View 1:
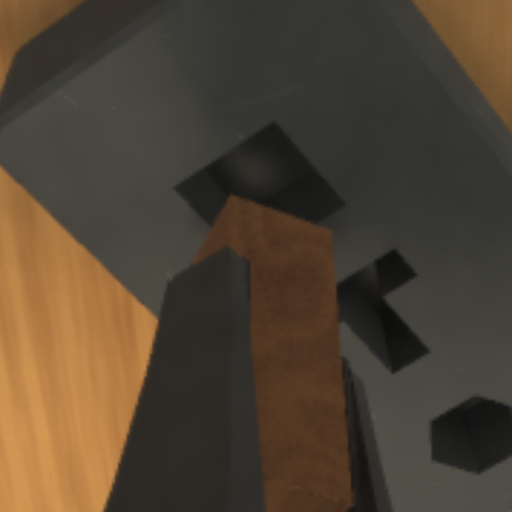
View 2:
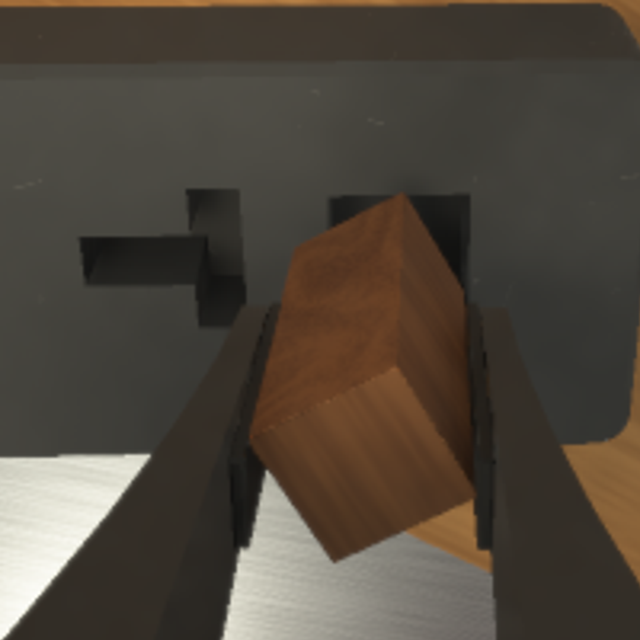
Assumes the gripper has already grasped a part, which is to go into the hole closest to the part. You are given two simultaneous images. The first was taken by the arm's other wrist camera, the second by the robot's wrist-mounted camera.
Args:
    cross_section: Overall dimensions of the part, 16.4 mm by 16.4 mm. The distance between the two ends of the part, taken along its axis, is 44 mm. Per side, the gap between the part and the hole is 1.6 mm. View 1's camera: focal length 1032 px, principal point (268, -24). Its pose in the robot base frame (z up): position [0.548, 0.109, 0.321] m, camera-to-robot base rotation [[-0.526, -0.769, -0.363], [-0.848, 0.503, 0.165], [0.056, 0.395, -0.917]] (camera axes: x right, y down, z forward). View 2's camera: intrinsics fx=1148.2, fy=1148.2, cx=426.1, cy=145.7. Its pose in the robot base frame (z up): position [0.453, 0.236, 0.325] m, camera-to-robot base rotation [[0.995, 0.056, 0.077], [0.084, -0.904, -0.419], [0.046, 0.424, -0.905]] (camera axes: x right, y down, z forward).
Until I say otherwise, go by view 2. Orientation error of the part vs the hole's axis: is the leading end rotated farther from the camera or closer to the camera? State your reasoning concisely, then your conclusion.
If it were straight, the part would be seen about 31° from end-on
It's seen about 26° from end-on
Its back end leans 31 - 26 = 5° closer to the camera, so its leading end points farther from the camera
=> farther

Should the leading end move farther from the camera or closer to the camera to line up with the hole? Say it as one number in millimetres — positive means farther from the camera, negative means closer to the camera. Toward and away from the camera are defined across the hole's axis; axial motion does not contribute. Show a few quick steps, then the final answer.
View 2: leading end at (379, 269), hole at (399, 257)
View 1: leading end at (258, 250), hole at (260, 196)
Let g be the gap along the axis, d the offset away from view 2's camera, and s the offset to the right in view 2
s ≈ -2.7 mm
In view 2 it looks 1.5 mm out along the axis: 0.51 g + 0.86 d + 0.01 s = 1.5
In view 1 it looks 7.9 mm out along the axis: 0.58 g - 0.45 d - 0.68 s = 7.9
Solving: g = 8.1 mm, d = -3.0 mm
=> 3.0

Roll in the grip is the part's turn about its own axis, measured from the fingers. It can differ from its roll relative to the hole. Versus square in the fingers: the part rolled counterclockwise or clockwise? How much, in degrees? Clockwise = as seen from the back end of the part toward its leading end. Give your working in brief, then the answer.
Across its leading end, its midline runs from (326, 296) to (434, 242)
Square in the fingers, that would run from (317, 269) to (441, 269)
So it's rolled about 29° counterclockwise
=> counterclockwise, 29 deg

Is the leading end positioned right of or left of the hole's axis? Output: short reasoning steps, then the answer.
Leading end at (379, 269), hole at (399, 257)
Gap along the axis ≈ 8.1 mm
Pushed straight in, it lands at (379, 239)
Its miss has a component of 19.7 px left
Scale that way ≈ 7.18 px/mm
Offset = 19.7 / 7.18 = 2.7 mm
=> left

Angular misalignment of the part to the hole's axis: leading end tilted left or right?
right

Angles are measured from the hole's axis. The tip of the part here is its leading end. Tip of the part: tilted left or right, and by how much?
Right by 2°

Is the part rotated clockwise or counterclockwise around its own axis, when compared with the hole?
counterclockwise
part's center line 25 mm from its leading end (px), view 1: (257, 386)
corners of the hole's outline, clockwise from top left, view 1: (172, 187), (274, 120), (346, 204), (247, 267)
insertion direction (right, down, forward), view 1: [-0.06, -0.39, 0.92]
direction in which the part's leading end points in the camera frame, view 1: [0.00, -0.48, 0.88]
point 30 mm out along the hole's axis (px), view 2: (406, 388)
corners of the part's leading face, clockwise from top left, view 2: (294, 247), (403, 191), (463, 291), (356, 344)
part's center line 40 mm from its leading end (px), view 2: (366, 443)
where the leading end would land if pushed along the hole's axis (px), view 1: (256, 217)
